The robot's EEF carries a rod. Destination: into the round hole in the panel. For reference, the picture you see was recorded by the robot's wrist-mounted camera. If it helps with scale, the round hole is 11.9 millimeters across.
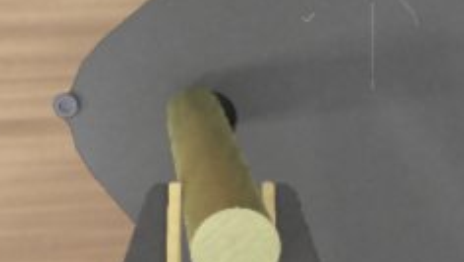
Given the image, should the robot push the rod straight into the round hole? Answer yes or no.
No. Swing the rod's back end 4° to the left and 7° toward the top of the picture, pivoting on its leading end. Shift the rod 3.0 mm to the right and 2.0 mm toward the bottom of the picture. Then guide it straight in.
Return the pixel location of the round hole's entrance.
(208,119)
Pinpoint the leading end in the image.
(194,114)
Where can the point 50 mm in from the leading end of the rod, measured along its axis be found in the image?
(221,204)
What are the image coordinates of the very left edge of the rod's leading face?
(166,114)
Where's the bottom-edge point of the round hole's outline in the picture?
(209,148)
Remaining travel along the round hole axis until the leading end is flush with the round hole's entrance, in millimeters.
Hard to tell from nearly end-on: about 1 to 18 mm. A side view would help.
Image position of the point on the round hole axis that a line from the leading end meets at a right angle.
(209,124)
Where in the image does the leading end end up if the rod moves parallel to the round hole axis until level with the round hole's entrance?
(194,110)
